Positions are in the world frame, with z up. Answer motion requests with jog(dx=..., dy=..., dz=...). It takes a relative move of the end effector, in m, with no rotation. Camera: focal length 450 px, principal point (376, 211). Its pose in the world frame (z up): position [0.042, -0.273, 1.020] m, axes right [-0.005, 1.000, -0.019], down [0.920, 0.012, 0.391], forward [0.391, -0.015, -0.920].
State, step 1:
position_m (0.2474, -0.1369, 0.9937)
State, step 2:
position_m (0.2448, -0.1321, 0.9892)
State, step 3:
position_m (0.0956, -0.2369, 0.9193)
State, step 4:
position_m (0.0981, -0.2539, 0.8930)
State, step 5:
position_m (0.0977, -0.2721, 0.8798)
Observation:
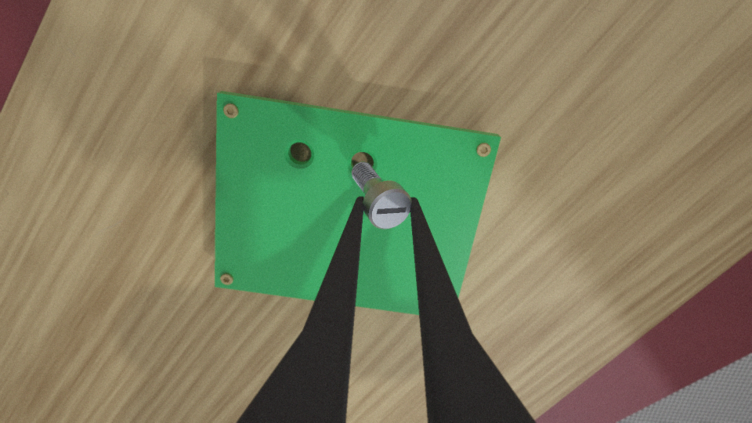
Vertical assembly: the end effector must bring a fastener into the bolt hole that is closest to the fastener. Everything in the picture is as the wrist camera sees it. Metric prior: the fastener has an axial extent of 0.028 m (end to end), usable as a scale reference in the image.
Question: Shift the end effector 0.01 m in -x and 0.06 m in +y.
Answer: jog(dx=-0.0100, dy=0.0600, dz=0.0000)
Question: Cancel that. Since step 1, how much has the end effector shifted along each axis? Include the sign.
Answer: (-0.1497, -0.1352, -0.1139)
